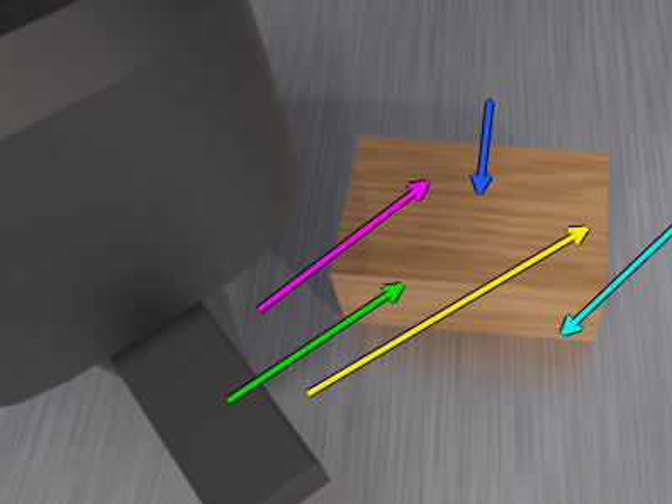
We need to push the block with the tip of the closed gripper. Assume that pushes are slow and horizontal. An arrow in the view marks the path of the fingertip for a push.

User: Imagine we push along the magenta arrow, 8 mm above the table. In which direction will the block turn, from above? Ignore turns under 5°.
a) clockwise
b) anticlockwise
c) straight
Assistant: a
